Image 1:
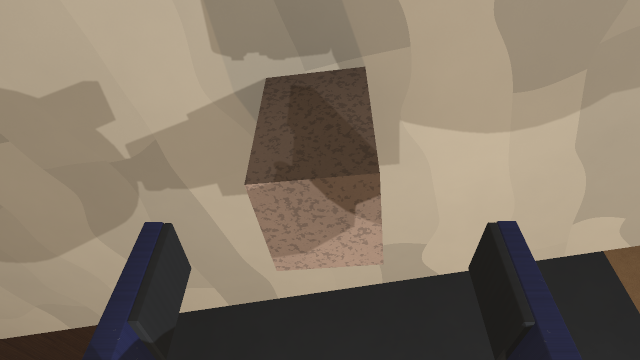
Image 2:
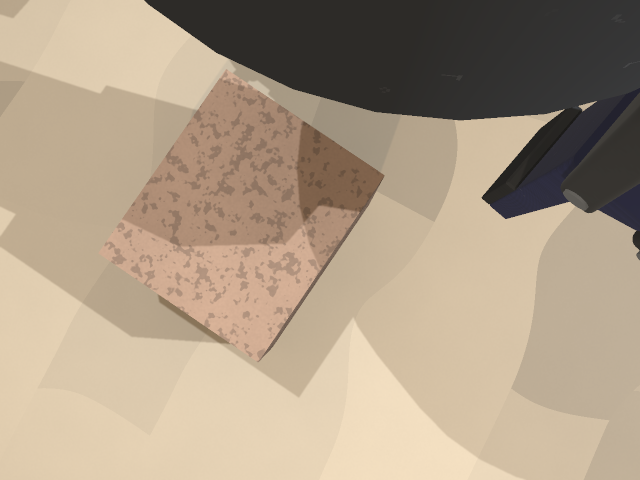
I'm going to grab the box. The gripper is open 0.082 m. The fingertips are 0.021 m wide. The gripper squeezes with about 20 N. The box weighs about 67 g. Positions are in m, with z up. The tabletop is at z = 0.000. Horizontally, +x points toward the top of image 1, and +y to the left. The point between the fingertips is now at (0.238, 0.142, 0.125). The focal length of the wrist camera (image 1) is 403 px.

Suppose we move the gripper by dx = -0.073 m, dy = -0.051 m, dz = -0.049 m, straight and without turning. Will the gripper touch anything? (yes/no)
yes

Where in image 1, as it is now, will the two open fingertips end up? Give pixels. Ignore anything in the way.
(346, 253) and (513, 252)

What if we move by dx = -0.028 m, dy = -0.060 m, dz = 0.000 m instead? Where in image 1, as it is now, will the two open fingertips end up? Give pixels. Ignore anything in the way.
(383, 297) and (637, 298)

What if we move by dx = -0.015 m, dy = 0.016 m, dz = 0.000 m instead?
(143, 275) and (410, 275)

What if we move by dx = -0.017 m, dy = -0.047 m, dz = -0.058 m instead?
(340, 155) and (541, 154)

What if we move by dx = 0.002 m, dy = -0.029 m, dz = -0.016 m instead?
(290, 200) and (561, 199)
